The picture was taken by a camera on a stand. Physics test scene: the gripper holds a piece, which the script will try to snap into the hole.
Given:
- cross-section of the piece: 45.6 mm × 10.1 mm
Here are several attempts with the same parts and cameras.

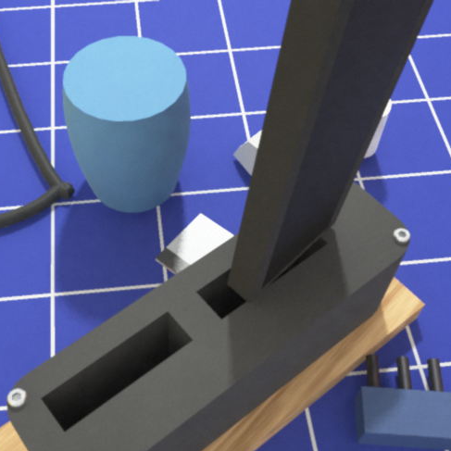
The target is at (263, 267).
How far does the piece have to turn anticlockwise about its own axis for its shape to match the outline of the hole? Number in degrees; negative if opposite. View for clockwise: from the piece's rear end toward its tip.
-7
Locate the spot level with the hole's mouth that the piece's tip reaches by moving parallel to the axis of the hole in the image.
(281, 255)

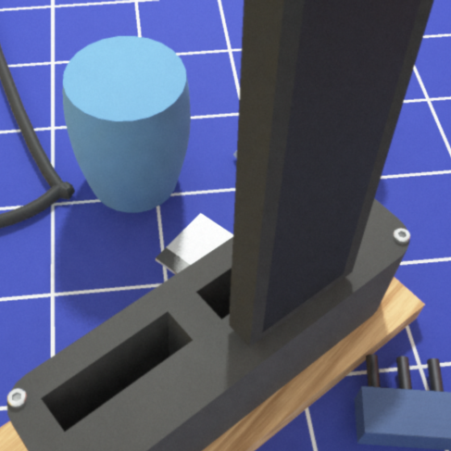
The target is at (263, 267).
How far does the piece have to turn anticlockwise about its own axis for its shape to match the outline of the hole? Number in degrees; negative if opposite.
+1
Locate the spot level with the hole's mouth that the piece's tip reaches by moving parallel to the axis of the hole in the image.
(291, 301)

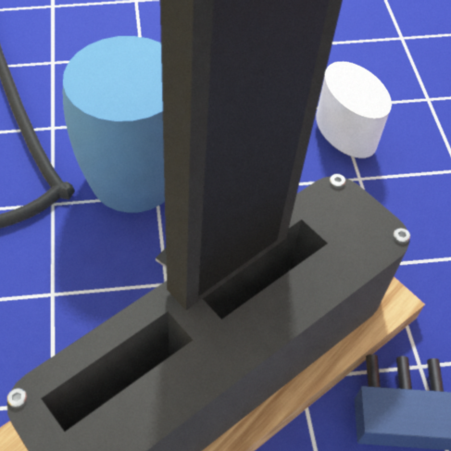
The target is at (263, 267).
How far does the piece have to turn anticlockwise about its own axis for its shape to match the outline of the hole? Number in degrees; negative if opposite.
-1
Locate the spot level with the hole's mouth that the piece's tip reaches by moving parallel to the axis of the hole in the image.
(227, 266)

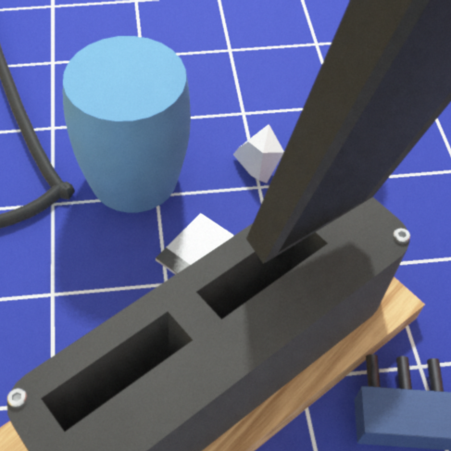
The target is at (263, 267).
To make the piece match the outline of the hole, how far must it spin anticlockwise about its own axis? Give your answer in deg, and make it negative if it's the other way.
+5
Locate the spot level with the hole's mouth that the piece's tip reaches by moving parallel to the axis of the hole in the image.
(303, 241)

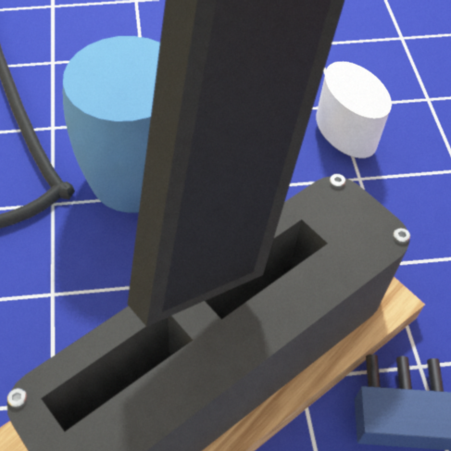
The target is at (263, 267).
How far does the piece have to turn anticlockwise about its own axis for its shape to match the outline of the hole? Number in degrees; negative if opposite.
+3
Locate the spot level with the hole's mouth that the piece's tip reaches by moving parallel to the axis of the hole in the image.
(196, 315)

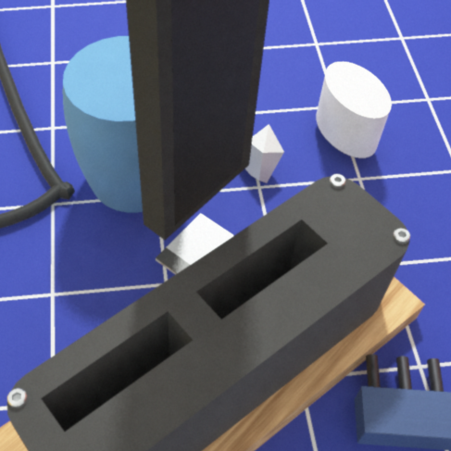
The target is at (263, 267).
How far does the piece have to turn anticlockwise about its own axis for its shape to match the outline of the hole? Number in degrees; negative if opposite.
-10
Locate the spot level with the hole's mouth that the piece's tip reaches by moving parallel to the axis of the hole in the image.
(197, 205)

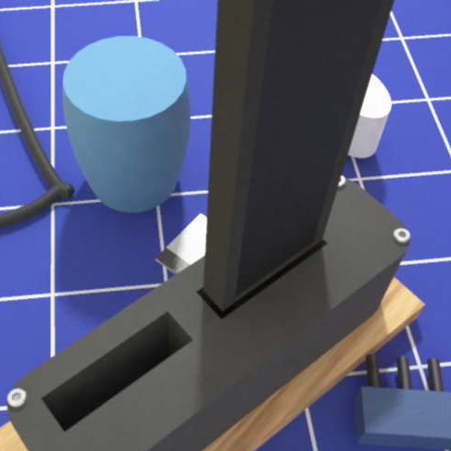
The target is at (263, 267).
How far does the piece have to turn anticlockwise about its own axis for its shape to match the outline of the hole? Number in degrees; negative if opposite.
0
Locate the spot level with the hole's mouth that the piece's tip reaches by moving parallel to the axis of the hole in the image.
(263, 267)

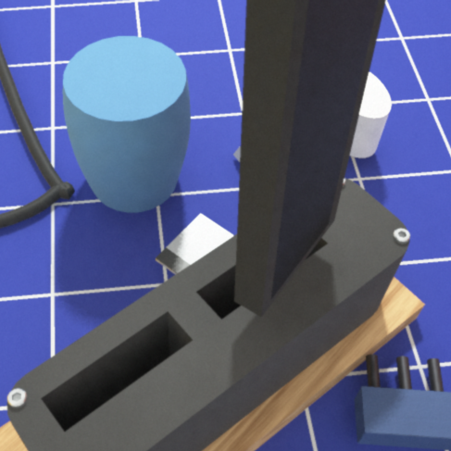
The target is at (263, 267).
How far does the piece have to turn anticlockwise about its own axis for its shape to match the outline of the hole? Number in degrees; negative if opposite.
-15
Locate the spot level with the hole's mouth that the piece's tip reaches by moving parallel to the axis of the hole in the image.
(282, 276)
